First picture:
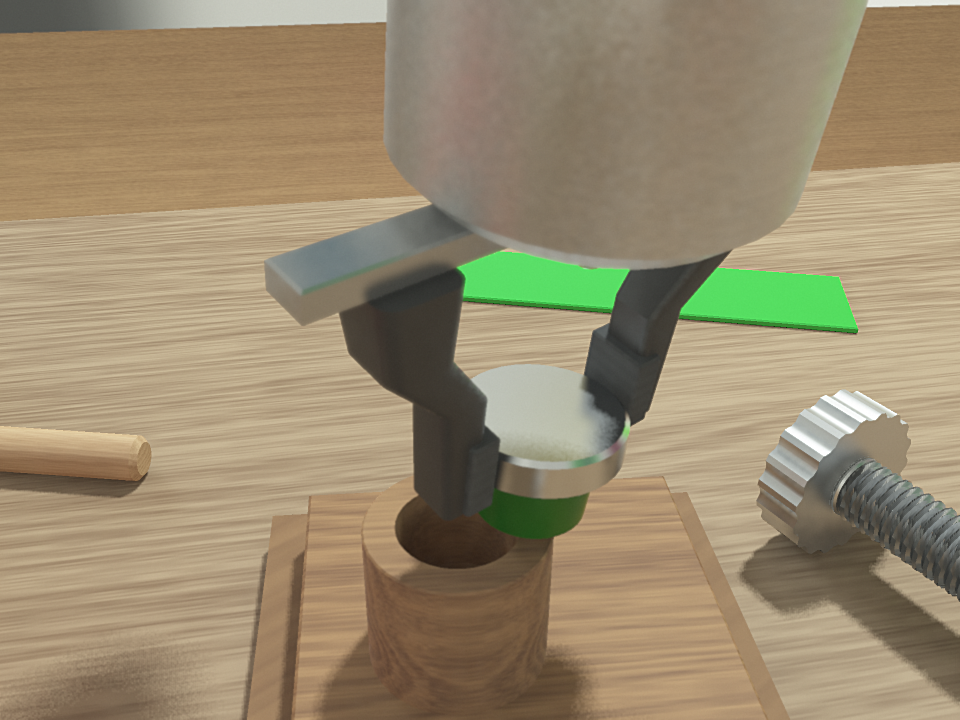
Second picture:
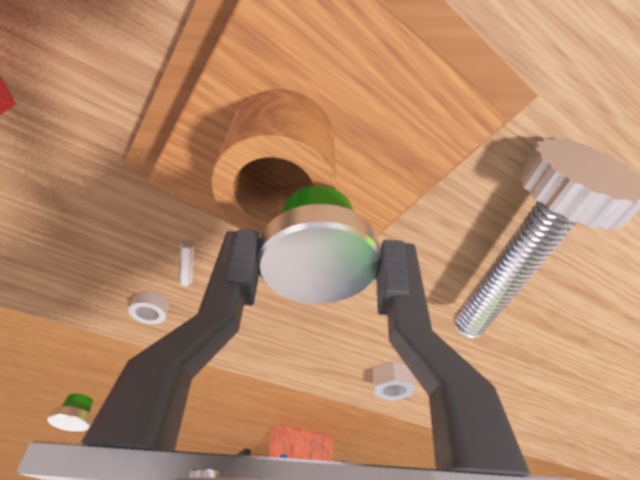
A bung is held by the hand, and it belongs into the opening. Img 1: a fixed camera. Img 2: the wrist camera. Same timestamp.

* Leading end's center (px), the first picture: [529, 500]
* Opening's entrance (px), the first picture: [457, 525]
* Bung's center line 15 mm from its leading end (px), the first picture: [536, 444]
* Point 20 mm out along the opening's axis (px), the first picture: [457, 448]
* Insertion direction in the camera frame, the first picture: [-0.01, 0.86, 0.51]
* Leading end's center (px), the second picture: [317, 214]
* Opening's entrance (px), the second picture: [274, 192]
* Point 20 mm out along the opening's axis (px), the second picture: [267, 233]
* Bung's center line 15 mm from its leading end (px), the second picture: [318, 247]
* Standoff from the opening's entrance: 2.9 mm
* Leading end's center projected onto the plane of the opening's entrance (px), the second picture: [317, 209]
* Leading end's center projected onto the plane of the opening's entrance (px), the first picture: [528, 511]

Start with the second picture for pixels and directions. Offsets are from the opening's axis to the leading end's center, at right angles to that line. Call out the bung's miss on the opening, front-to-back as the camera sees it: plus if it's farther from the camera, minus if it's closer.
+5.1 mm

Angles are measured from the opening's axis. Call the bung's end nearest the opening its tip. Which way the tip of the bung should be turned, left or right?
It should be turned to the right.

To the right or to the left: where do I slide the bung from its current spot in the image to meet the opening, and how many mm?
To the left, 15.0 mm

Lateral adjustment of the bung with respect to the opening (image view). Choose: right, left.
Left
